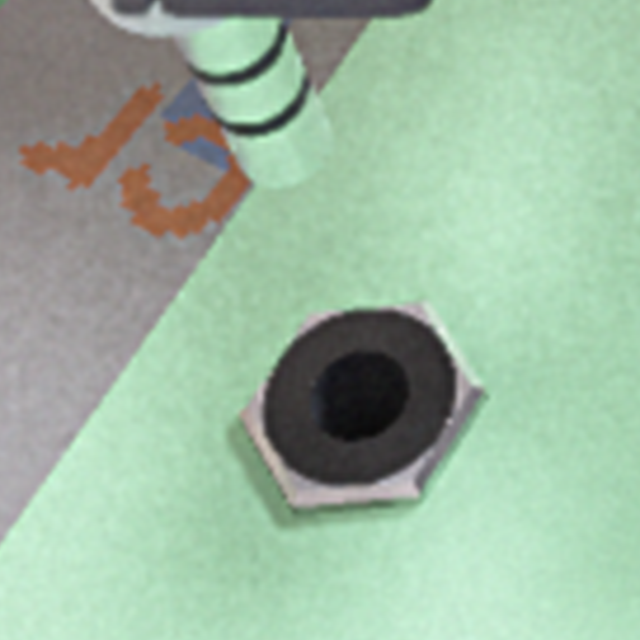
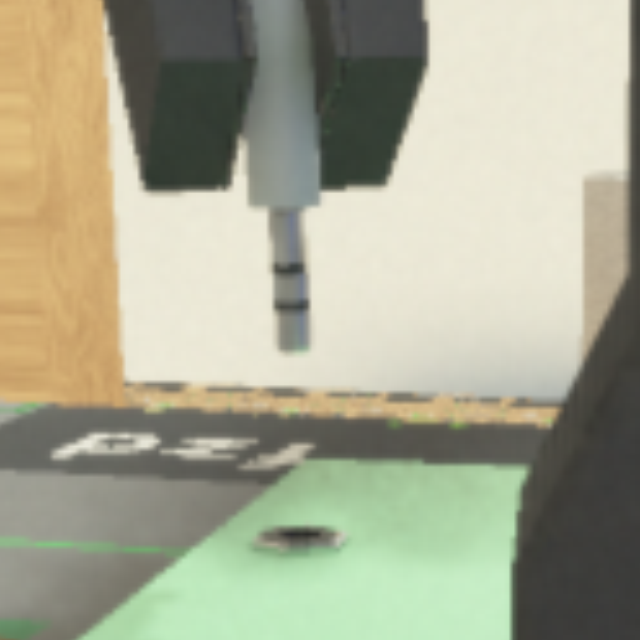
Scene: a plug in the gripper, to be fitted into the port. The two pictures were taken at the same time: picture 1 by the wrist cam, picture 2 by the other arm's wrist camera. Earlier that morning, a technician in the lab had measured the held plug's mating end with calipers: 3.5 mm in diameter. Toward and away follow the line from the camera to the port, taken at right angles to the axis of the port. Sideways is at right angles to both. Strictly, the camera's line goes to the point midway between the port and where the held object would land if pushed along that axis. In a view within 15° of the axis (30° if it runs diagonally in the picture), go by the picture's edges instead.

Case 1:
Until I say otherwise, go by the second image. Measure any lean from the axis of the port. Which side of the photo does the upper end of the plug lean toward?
The left.

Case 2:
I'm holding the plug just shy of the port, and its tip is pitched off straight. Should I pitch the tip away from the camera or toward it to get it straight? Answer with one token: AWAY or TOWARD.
TOWARD

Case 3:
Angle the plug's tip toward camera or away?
toward

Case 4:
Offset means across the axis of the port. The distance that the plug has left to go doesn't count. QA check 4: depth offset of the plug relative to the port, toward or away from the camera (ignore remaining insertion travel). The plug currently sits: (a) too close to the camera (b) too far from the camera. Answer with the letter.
b

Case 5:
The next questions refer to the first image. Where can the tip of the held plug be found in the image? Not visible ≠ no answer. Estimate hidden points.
(288, 151)

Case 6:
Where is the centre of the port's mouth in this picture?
(360, 396)

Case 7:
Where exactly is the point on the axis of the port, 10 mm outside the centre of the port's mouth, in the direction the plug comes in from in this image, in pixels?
(315, 278)

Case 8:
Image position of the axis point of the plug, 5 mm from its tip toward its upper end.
(254, 82)

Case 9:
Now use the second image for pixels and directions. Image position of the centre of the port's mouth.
(299, 534)

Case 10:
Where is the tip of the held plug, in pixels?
(295, 352)

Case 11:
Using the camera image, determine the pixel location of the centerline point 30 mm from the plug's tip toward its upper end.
(273, 28)

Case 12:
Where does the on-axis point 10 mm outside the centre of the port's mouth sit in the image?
(296, 435)

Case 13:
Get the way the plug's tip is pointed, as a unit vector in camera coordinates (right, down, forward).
[0.03, 0.92, 0.38]

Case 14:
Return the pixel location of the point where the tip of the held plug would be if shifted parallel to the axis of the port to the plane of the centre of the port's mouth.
(301, 532)

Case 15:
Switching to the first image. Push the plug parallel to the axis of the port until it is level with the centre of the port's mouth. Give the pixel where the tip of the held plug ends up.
(371, 375)
